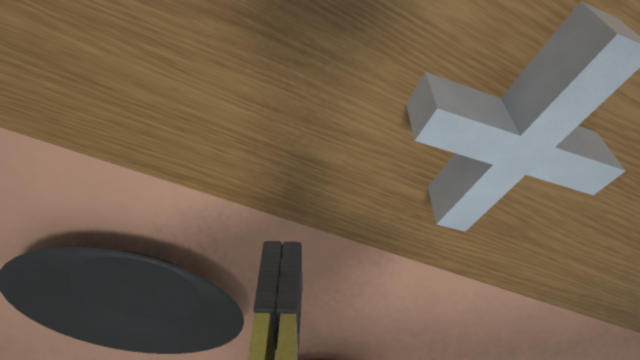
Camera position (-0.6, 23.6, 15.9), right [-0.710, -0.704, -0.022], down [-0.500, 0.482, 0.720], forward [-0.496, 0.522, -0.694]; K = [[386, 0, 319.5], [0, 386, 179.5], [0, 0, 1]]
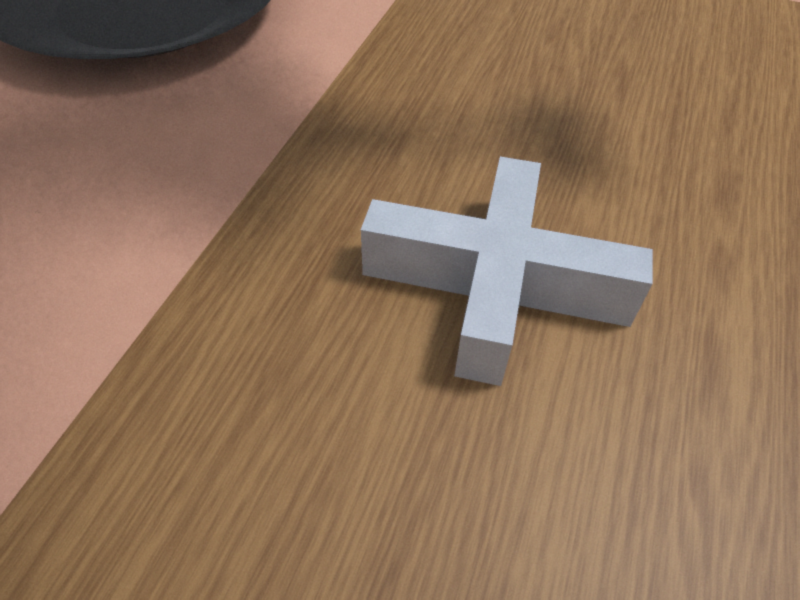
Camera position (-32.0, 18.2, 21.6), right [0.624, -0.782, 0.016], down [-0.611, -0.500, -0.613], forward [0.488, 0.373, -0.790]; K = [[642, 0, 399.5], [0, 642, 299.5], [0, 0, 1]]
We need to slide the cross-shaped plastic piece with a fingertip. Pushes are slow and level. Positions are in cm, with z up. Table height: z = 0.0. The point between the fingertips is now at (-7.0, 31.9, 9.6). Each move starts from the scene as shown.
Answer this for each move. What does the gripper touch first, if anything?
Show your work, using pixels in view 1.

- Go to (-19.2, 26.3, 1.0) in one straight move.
Path of the gripper's tip: (284, 265) to (534, 176)
Height above the table: 9.6 cm to 1.0 cm
After 12.5 cm, a finger hits the cross-shaped plastic piece at (511, 187).
Answer: The cross-shaped plastic piece

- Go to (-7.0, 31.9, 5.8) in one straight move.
Path of the gripper's tip: (284, 265) to (293, 177)
Height above the table: 9.6 cm to 5.8 cm
Nothing is in the way.
Answer: Nothing
